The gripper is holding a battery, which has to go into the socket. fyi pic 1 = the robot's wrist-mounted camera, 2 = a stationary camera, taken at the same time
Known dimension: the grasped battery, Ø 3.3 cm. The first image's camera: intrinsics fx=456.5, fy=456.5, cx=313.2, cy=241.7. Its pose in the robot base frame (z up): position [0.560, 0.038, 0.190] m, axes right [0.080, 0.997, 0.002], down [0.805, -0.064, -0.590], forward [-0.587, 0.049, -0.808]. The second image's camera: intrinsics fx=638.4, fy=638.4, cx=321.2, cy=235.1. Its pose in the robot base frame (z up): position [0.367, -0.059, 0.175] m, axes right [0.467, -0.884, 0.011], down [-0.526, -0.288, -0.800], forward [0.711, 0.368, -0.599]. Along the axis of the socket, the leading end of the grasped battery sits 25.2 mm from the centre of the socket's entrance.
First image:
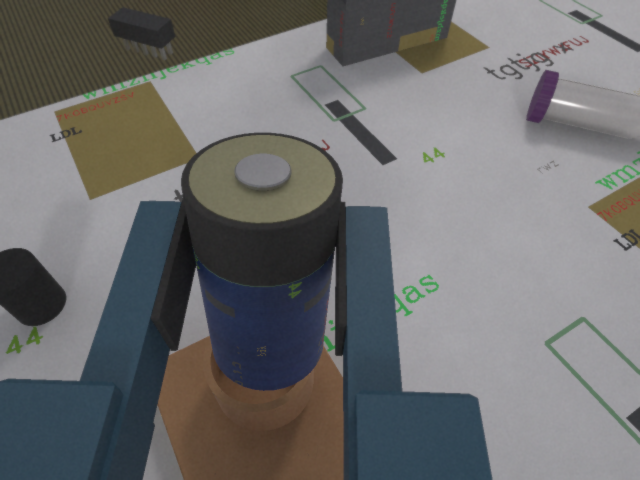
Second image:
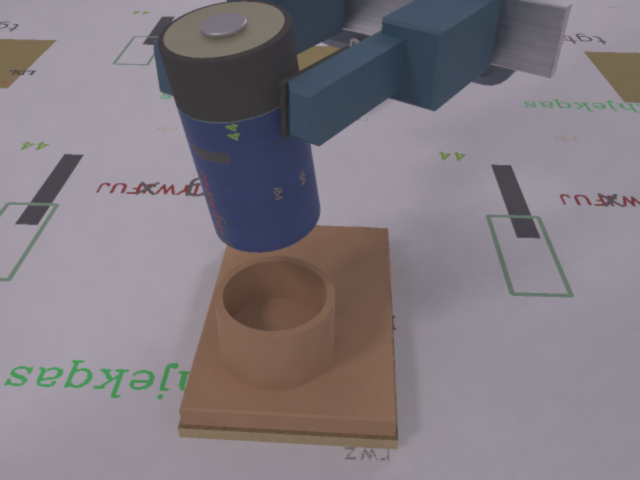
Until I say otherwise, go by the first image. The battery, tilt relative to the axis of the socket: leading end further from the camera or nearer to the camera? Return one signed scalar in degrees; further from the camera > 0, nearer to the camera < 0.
-8.0

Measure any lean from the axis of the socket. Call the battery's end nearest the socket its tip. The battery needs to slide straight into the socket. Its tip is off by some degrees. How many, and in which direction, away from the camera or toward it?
8.0 degrees, toward the camera.

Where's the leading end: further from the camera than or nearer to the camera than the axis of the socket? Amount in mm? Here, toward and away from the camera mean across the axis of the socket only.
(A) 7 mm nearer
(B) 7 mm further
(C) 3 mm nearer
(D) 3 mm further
A

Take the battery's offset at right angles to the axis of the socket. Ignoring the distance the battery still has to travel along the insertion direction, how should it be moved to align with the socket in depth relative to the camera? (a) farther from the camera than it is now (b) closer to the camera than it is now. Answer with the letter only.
a

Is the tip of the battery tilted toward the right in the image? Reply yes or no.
no

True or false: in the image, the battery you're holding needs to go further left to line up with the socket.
True

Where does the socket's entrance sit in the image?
(258,355)

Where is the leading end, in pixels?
(268,339)

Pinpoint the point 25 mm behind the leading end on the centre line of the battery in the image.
(266,286)

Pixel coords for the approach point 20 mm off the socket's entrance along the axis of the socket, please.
(252,330)

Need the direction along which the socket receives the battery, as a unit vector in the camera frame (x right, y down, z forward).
[0.00, 0.59, 0.81]

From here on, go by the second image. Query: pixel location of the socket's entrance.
(275,293)

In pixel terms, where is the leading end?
(267,215)

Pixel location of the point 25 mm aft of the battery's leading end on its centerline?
(252,149)

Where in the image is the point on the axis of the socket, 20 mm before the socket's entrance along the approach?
(272,244)

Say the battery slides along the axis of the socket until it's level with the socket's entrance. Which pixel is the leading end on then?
(270,278)

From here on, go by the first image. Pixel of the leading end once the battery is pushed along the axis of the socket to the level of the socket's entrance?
(274,370)
